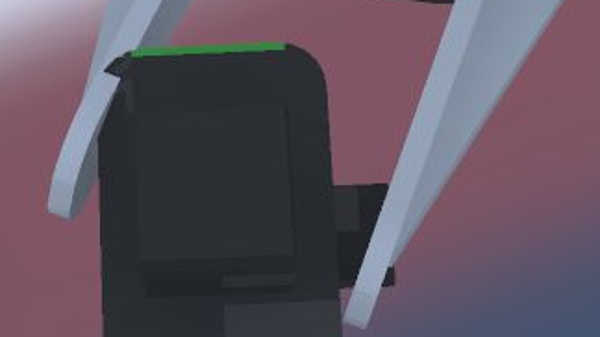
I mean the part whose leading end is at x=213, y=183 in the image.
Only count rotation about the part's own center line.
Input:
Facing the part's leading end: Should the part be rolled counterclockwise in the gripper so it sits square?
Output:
No
